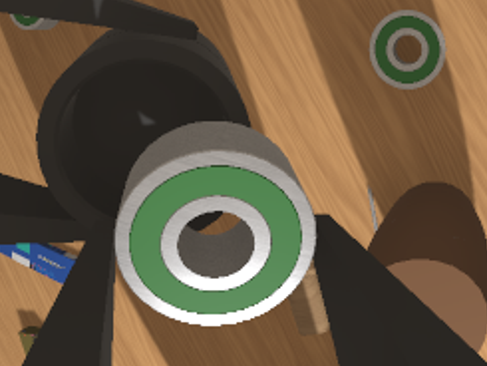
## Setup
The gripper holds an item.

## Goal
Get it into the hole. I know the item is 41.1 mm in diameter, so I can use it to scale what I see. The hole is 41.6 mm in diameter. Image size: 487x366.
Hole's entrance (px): [143, 148]
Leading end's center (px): [212, 205]
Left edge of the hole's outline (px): [57, 146]
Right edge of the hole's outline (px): [230, 149]
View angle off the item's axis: 25.3°
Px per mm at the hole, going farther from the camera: 3.9
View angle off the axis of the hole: 20.0°
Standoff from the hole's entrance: 8 mm
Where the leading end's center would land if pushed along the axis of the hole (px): [210, 192]

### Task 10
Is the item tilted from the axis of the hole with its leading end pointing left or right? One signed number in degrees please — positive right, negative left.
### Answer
0.5

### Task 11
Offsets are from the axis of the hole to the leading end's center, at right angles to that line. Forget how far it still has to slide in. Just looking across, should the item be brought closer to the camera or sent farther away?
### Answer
closer

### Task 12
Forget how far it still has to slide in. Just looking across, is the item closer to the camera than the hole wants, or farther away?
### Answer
farther away
